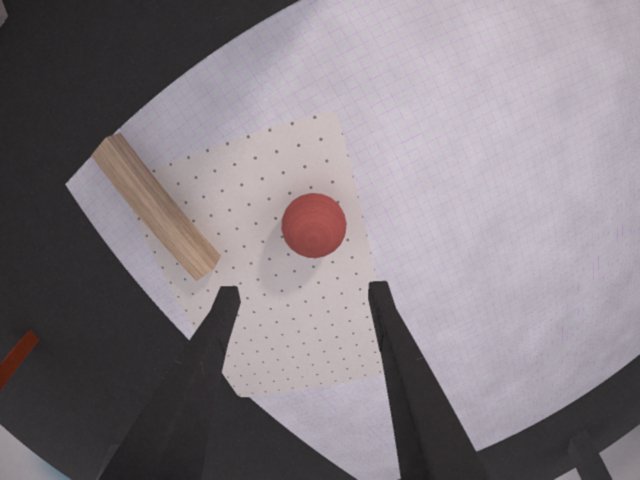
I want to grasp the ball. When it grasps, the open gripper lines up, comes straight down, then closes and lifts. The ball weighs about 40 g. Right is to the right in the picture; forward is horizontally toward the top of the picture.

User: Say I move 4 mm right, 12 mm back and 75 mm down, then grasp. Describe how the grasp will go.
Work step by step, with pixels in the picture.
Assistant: Open fingertips: (269, 244) and (357, 241)
Their height above the table: 55 mm
Way in: clear.
Between the pads: nothing. They close 5 mm short of it.
Answer: The fingers miss it, and close on air.

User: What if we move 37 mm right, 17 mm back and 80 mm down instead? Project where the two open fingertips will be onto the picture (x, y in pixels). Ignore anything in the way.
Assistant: (316, 247) and (400, 244)

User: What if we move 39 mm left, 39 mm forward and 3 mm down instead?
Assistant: (151, 217) and (281, 210)

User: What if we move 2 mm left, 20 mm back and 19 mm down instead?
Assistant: (247, 304) and (356, 301)

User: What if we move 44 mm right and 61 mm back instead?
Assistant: (329, 377) and (430, 369)

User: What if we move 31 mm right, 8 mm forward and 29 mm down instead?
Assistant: (305, 251) and (417, 246)

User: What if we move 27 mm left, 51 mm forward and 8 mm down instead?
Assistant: (174, 188) and (310, 179)

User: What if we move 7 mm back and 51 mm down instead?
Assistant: (256, 255) and (355, 252)

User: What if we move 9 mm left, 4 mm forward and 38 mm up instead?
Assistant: (198, 342) and (358, 341)
